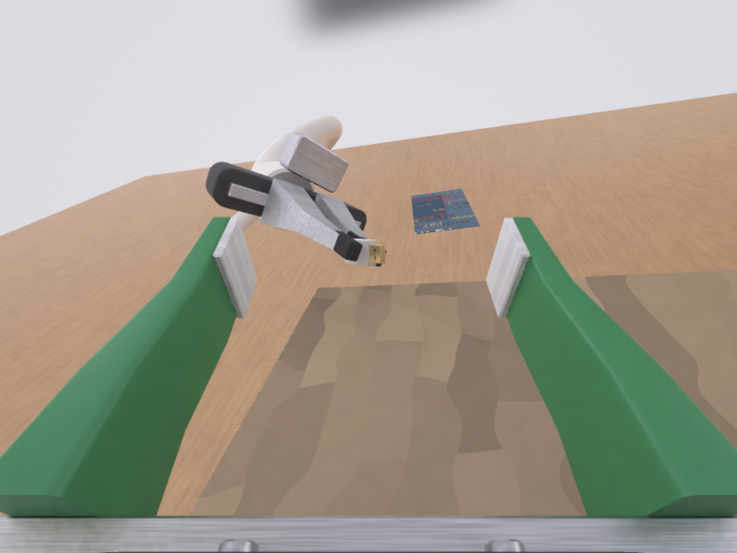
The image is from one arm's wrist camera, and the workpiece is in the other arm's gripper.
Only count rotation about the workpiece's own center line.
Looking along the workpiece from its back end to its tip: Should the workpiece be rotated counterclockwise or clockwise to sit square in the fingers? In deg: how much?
counterclockwise, 17 deg
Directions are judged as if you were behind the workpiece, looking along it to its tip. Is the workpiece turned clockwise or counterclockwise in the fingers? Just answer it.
clockwise
